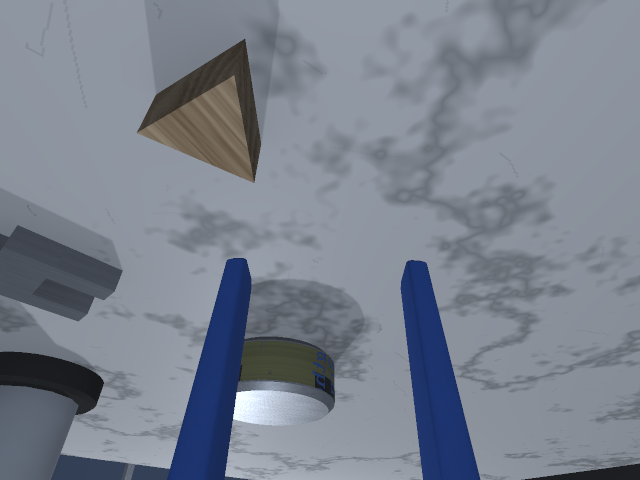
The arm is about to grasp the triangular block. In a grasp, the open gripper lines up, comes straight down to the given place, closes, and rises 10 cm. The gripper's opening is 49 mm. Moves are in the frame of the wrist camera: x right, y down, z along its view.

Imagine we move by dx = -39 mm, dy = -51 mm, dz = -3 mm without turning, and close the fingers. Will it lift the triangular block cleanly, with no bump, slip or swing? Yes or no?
Yes

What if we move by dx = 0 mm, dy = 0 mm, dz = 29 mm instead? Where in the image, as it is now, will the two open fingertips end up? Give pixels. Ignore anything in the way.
(262, 265) and (388, 266)

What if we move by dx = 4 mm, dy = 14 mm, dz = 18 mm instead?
(269, 305) and (404, 307)

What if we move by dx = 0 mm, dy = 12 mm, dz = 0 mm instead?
(249, 308) and (403, 310)

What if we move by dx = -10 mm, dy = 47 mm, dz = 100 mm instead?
(261, 340) and (348, 342)

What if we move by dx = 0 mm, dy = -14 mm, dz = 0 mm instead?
(249, 227) and (403, 229)

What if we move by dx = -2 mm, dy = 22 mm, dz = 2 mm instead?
(245, 337) and (397, 340)

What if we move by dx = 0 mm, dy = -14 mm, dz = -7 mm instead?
(245, 225) and (408, 227)

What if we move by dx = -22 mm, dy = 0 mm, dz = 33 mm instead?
(208, 264) and (330, 265)
